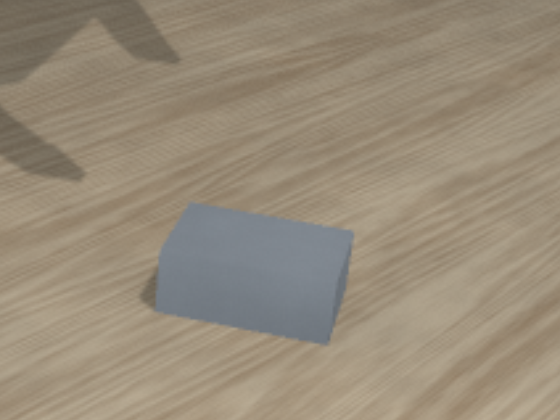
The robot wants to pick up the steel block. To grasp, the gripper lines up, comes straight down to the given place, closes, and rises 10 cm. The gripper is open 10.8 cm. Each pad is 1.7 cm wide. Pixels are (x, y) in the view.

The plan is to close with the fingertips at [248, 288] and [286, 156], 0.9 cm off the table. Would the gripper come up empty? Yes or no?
Yes
